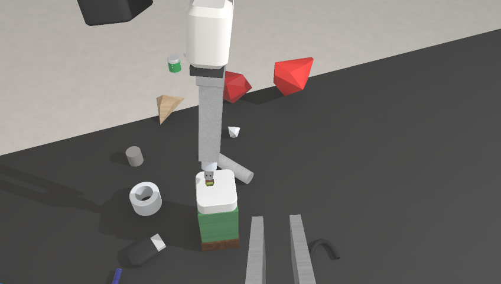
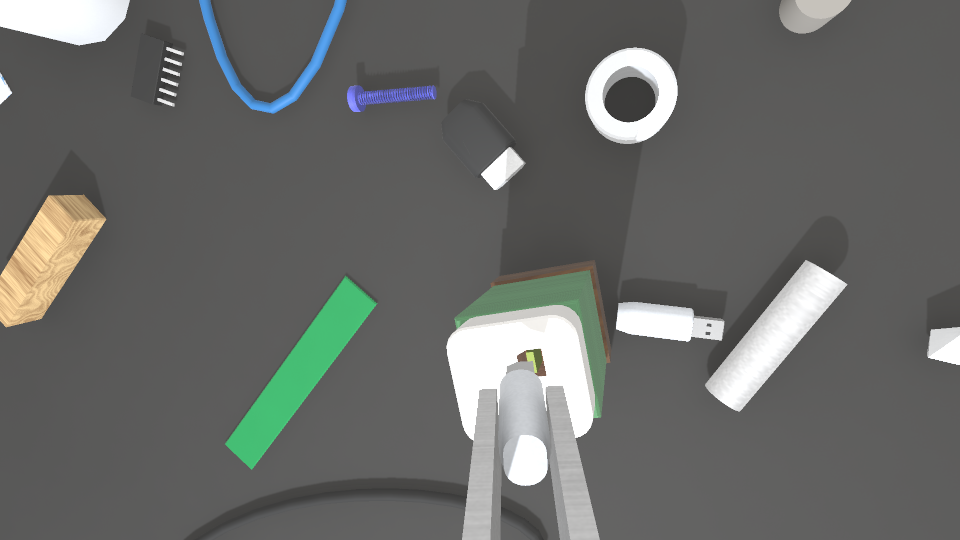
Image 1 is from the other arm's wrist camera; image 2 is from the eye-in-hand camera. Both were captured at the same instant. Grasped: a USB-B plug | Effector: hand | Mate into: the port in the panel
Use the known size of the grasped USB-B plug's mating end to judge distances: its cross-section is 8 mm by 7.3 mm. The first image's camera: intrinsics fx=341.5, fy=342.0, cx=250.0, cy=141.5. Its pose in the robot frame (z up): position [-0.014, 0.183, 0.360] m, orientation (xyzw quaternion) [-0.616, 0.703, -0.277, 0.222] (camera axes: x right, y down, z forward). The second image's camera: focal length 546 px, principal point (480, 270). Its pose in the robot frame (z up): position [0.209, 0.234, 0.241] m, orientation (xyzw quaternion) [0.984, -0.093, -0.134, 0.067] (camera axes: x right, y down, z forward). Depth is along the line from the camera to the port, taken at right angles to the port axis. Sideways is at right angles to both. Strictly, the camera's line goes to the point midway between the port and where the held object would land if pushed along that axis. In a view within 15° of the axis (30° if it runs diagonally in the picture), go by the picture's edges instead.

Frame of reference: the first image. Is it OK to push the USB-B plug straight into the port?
Not yet. Swing the USB-B plug's rear end 6 degrees left and 11 degrees toward the camera, pivoting on its leading end. Roll it 8 degrees counterclockwise, as seen from its rear end. Shift the USB-B plug 1.2 mm away from the camera. Then push it straight in.
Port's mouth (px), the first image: (209, 182)
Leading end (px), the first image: (208, 177)
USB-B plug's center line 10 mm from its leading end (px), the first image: (209, 169)
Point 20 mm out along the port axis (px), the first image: (208, 170)
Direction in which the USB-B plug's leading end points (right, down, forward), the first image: [-0.10, 0.80, 0.60]
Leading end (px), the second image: (520, 375)
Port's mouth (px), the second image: (531, 363)
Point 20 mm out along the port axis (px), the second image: (518, 388)
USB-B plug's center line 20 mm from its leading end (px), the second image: (522, 409)
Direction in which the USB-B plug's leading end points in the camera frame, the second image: [0.05, -0.21, 0.98]
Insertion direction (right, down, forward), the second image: [0.25, -0.16, 0.96]
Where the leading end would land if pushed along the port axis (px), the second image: (526, 363)
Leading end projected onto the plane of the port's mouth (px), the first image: (209, 183)
